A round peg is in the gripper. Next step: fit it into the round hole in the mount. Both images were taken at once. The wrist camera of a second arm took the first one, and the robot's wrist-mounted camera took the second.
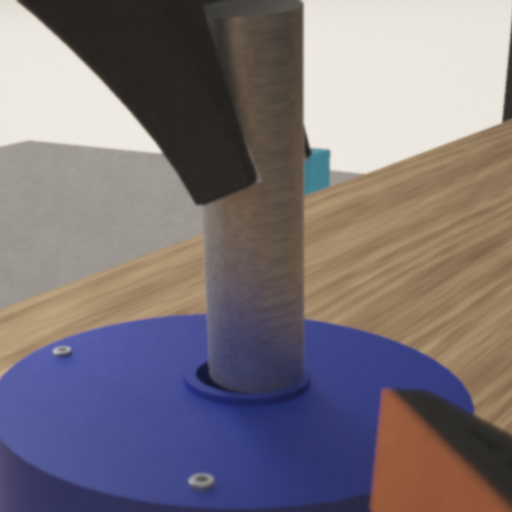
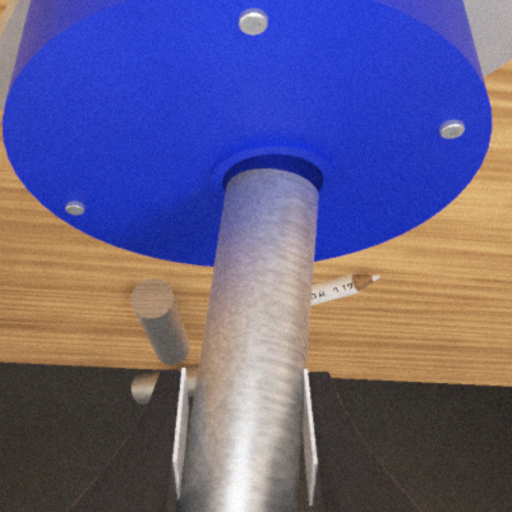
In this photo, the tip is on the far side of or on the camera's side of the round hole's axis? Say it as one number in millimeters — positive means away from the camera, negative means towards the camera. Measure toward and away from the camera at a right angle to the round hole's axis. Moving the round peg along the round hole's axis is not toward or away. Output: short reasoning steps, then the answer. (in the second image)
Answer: The second image: tip at (271, 194), round hole at (272, 183)
The first image: tip at (256, 369), round hole at (246, 373)
Let g be the gap along the axis, d the offset away from the second image's camera, and s the offset to the right in the second image
s ≈ -0.2 mm
In the second image it looks 2.5 mm out along the axis: 0.84 g + 0.54 d = 2.5
In the first image it looks 2.2 mm across the axis (right is positive): 0.93 d + 0.36 s = 2.2
Solving: g = 1.4 mm, d = 2.4 mm
Answer: 2.4

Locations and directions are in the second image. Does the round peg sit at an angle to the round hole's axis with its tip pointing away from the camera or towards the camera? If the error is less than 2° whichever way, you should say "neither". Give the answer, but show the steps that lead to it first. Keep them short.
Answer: If it were straight, the round peg would be seen about 59° from end-on
It's seen about 59° from end-on
Its tail end leans 59 - 59 = 0°
Answer: neither

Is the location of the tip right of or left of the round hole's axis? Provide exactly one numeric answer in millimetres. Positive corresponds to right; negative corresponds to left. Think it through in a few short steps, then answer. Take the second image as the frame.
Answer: Tip at (271, 194), round hole at (272, 183)
Gap along the axis ≈ 1.4 mm
Pushed straight in, it lands at (271, 188)
Its miss has a component of 1.1 px left
Scale that way ≈ 4.43 px/mm
Offset = 1.1 / 4.43 = 0.2 mm
Answer: -0.2

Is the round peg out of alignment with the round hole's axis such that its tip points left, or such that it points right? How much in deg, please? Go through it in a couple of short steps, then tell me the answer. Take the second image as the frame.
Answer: Tip at (271, 194)
50 mm back along its center line: (246, 421)
If it were straight, that would be at (279, 423)
The difference has a component of 32.9 px left
At about 5.36 px/mm, that's 32.9 / 5.36 = 6.1 mm
Its tail end leans asin(6.1 / 50) = 7° that way, so its tip points right
Answer: 7° right
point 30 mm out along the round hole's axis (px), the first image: (248, 243)
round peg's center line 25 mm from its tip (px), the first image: (253, 265)
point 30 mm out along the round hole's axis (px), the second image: (276, 309)
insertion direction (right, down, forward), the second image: [0.02, -0.86, 0.51]
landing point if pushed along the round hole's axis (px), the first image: (256, 375)
